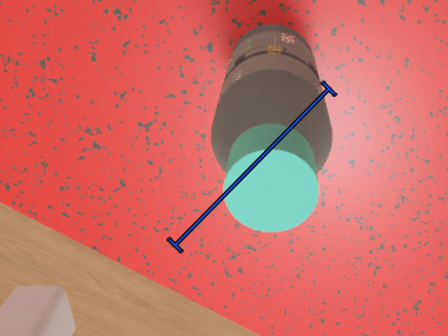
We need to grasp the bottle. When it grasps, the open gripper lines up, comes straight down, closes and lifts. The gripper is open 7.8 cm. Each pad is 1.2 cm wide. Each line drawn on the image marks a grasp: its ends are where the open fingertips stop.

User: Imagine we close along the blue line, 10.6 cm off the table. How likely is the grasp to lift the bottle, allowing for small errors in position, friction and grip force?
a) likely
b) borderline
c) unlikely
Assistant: a
